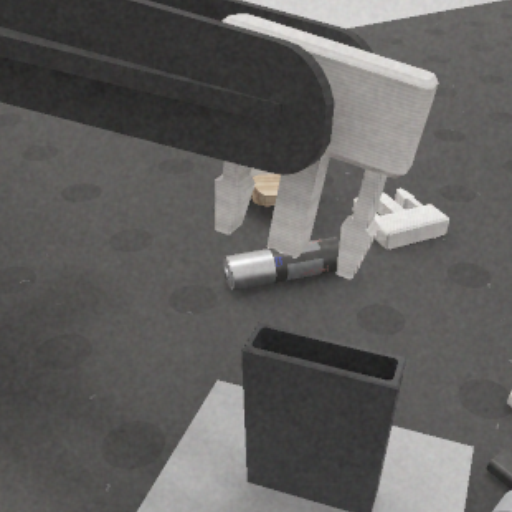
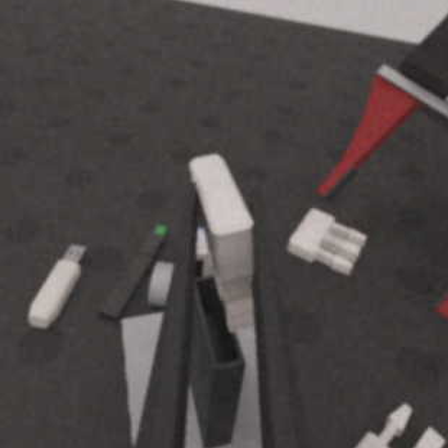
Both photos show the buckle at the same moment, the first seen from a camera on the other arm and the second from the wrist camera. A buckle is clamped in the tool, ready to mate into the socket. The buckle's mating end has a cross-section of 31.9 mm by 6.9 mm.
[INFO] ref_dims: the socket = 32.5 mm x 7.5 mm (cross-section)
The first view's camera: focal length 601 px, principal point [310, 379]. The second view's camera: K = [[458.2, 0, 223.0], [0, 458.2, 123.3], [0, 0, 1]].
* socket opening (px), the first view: [324, 352]
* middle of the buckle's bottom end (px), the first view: [287, 248]
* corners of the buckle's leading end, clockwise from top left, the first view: [213, 229], [228, 218], [360, 265], [351, 280]
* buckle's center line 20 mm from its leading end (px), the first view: [309, 146]
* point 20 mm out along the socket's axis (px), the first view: [331, 278]
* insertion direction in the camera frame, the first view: [-0.05, 0.71, 0.70]
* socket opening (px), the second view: [215, 317]
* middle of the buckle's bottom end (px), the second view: [229, 290]
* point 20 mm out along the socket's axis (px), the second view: [220, 276]
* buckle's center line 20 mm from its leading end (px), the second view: [223, 236]
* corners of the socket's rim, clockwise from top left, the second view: [195, 280], [214, 277], [240, 359], [217, 364]
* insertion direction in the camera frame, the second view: [-0.08, 0.86, 0.51]
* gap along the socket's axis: 24.7 mm
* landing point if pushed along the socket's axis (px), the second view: [222, 341]
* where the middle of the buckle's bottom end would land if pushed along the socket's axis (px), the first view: [285, 343]
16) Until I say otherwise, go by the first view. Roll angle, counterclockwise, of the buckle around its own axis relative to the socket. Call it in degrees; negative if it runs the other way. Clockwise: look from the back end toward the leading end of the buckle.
-2
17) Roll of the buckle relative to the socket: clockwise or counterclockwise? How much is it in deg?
2° clockwise
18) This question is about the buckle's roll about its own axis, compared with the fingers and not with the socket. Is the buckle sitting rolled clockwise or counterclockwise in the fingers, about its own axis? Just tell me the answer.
counterclockwise
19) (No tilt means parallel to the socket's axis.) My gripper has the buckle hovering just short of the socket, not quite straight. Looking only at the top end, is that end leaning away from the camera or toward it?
Away from the camera.
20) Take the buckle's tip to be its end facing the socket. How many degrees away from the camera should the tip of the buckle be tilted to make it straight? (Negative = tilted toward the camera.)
6°
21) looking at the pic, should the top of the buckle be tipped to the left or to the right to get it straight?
left
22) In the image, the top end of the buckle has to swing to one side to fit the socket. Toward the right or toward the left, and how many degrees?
Toward the left, 10°
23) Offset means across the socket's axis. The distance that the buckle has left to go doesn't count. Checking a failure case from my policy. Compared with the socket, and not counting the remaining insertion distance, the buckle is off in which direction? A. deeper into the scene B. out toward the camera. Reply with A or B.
A
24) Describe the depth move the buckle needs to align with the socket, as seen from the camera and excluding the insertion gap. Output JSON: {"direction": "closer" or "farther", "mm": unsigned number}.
{"direction": "closer", "mm": 2.6}
